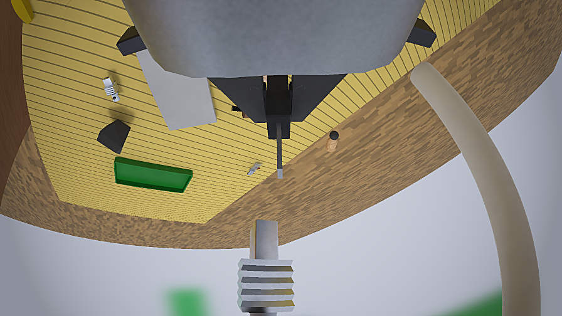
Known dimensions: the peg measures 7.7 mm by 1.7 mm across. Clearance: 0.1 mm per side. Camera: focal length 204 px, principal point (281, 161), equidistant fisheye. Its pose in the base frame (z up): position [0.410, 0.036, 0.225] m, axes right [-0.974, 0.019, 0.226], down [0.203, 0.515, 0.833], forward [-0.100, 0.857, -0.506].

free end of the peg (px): (280, 174)
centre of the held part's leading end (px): (262, 225)
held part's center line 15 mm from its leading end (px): (262, 278)
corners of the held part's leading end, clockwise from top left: (255, 218), (278, 220), (268, 231), (250, 230)
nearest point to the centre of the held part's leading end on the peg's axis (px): (281, 228)
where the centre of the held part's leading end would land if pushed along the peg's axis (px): (263, 168)

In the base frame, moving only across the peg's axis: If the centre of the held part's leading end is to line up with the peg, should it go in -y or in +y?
+y

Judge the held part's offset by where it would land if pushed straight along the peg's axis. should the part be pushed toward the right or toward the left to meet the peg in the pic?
toward the right

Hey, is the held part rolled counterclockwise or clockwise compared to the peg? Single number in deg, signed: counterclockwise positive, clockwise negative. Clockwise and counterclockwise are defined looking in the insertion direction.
-16

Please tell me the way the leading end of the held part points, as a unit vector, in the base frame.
[-0.20, 0.07, -0.98]

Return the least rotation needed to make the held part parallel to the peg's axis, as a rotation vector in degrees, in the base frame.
[-6, 0, 1]

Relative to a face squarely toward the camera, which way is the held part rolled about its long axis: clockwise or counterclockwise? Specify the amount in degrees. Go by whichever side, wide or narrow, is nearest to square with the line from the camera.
10° clockwise

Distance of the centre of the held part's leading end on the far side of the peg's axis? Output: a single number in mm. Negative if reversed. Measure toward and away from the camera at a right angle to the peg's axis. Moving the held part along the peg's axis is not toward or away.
-4.5

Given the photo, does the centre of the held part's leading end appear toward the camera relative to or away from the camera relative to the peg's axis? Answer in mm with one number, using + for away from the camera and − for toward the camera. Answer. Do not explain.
-4.5

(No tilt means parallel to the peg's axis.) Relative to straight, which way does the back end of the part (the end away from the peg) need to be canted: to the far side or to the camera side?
Far side

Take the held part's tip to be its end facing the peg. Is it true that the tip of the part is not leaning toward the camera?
Yes
